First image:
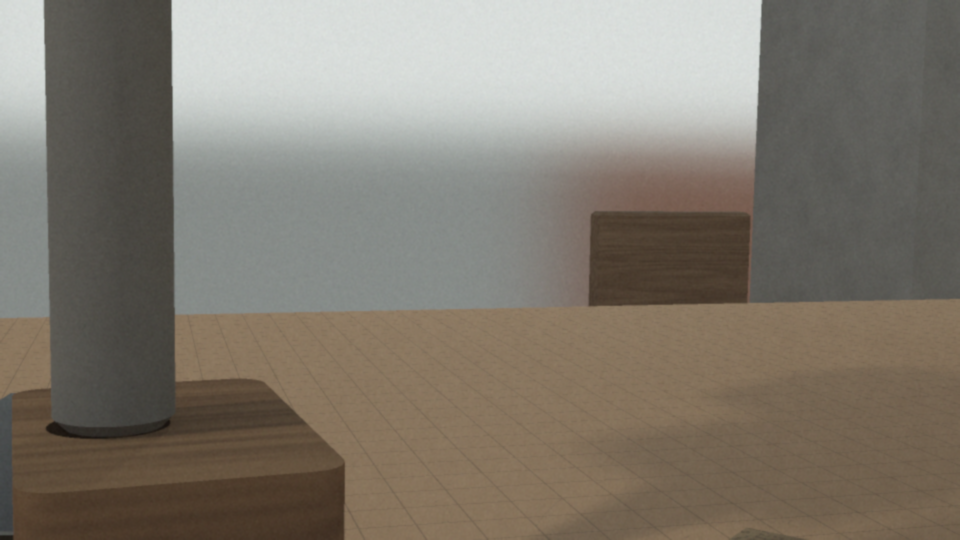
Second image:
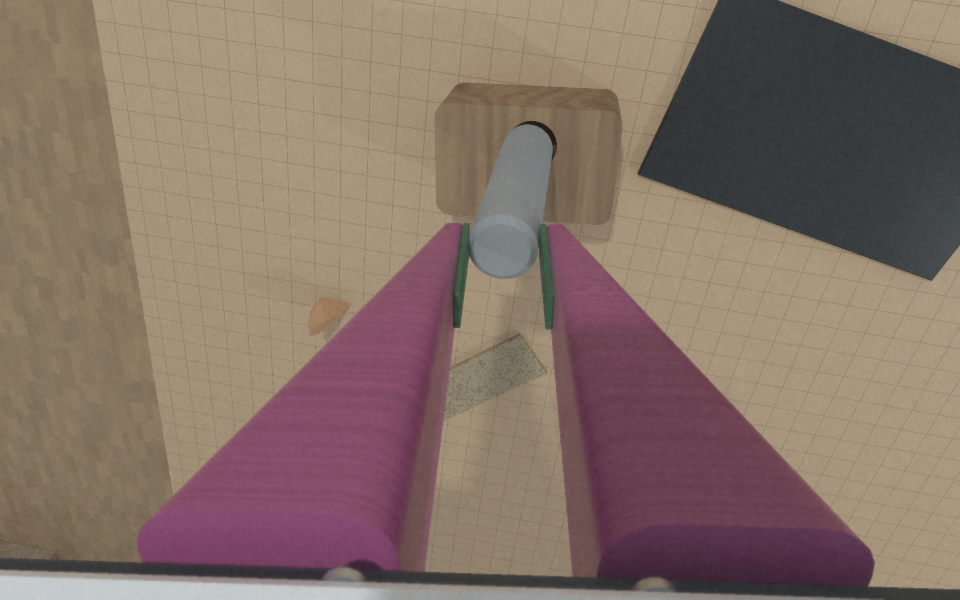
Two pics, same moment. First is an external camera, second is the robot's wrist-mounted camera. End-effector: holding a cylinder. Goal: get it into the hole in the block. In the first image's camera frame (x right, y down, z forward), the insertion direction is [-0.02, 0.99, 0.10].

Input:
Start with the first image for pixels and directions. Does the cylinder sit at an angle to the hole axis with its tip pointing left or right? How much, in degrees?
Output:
0°
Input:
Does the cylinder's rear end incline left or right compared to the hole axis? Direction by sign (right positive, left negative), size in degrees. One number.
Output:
0
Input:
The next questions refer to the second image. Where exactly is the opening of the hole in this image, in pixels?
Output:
[531, 146]
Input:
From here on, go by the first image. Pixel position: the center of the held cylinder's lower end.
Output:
[114, 425]
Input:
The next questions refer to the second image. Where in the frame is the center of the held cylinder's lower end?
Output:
[527, 148]
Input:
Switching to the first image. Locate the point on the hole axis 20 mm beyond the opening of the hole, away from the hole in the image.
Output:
[107, 305]
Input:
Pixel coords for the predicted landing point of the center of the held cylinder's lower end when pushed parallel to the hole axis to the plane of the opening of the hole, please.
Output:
[114, 426]
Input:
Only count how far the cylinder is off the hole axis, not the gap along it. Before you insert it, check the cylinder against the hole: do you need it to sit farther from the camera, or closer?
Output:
Farther
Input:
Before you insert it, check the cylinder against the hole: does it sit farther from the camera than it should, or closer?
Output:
Closer
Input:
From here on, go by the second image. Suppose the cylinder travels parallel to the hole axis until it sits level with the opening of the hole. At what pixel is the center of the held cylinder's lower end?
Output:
[527, 147]
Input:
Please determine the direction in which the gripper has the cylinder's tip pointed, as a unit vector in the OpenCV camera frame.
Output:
[0.14, -0.49, 0.86]
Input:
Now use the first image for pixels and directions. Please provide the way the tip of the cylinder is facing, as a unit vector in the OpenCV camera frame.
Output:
[-0.02, 0.99, 0.10]
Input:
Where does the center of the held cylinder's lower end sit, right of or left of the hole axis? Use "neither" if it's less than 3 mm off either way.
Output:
neither
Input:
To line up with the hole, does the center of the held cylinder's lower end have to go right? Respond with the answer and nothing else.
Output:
no
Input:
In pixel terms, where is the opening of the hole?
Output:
[108, 424]
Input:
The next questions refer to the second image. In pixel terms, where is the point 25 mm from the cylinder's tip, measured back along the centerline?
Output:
[522, 168]
